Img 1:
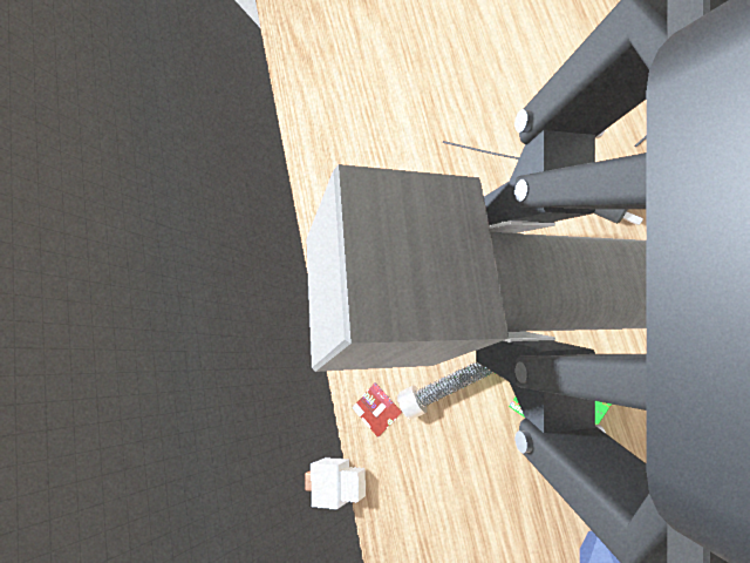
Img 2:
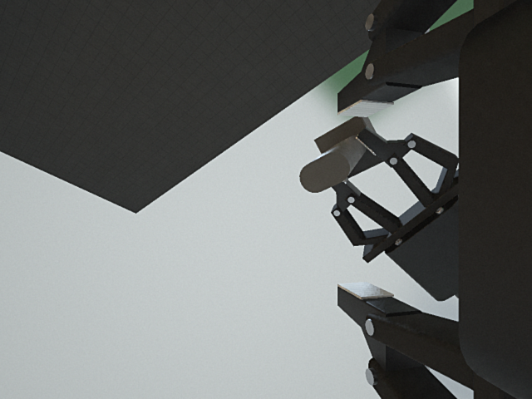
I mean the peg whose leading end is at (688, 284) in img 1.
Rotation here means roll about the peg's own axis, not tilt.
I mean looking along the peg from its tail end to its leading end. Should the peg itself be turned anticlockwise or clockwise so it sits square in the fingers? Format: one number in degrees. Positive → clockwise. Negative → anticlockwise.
18
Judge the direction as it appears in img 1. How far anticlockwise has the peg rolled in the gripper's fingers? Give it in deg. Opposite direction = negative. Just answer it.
18
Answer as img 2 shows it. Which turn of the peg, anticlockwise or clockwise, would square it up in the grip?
anticlockwise
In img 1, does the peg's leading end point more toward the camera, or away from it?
away
